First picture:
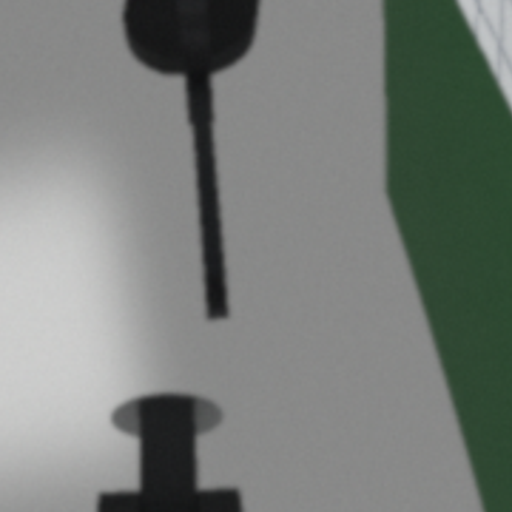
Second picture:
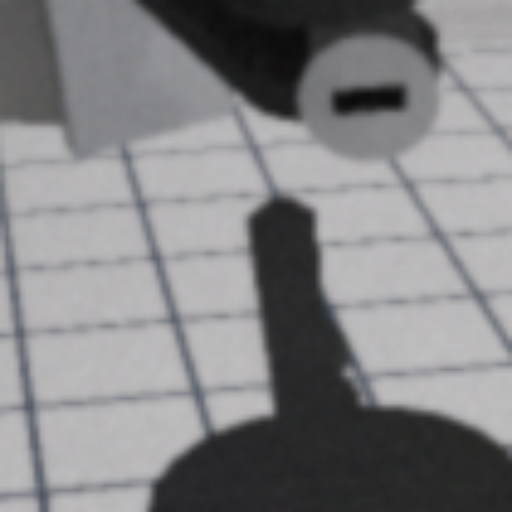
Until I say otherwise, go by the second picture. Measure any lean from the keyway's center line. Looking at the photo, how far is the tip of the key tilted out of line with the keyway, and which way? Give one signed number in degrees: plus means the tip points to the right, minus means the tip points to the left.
-5°
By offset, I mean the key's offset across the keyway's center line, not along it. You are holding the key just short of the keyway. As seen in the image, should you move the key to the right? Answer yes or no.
Yes
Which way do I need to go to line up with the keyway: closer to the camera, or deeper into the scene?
Closer to the camera.
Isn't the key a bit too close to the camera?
No
